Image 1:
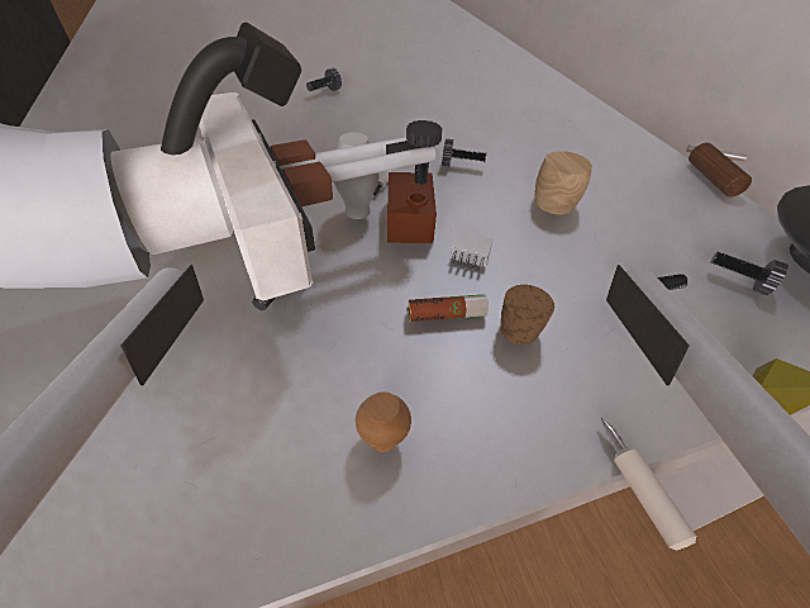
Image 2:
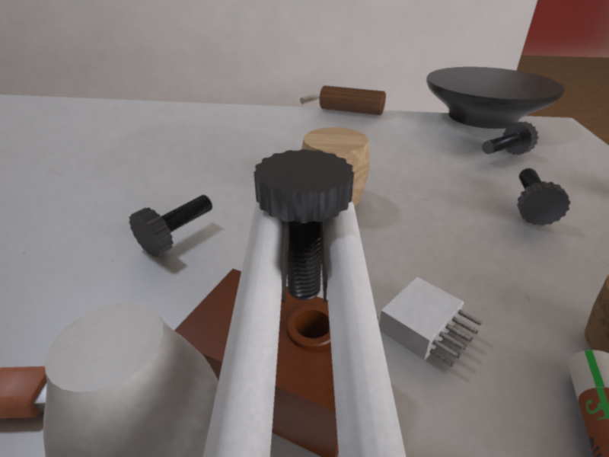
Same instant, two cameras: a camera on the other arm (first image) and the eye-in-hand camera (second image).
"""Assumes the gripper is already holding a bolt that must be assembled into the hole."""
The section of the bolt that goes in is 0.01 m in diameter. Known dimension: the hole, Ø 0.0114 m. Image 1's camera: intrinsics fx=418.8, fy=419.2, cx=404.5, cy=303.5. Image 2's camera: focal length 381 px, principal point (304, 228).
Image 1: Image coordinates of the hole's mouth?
(417, 197)
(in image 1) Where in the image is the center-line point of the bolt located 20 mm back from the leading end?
(422, 155)
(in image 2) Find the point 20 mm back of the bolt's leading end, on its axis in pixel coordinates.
(304, 235)
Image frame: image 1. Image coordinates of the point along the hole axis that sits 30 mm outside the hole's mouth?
(419, 160)
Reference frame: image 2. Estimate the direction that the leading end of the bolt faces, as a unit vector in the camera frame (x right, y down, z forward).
[0.00, 0.82, 0.57]
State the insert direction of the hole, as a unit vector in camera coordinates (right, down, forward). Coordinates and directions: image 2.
[0.00, 0.82, 0.57]
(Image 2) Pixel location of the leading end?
(304, 289)
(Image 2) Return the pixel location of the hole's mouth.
(312, 323)
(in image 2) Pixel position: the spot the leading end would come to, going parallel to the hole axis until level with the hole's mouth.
(304, 315)
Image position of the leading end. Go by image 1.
(420, 181)
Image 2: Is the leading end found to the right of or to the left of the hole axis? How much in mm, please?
2.7 mm left
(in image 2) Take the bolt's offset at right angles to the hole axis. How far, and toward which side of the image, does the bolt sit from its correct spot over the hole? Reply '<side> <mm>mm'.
left 2.7mm
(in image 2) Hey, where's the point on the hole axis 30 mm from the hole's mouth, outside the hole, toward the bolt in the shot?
(314, 246)
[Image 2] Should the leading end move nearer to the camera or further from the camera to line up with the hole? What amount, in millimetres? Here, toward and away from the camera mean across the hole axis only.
3.4 mm nearer
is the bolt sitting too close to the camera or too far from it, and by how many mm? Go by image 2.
too far from the camera, 3.4 mm
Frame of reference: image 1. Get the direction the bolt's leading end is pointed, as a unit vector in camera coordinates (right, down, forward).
[-0.03, 0.67, 0.74]
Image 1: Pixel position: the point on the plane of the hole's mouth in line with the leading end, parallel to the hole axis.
(419, 194)
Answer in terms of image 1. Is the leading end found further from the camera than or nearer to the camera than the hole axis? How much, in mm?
4.0 mm further
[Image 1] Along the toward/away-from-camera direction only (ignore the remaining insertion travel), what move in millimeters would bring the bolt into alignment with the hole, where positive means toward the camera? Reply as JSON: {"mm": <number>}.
{"mm": 4.0}
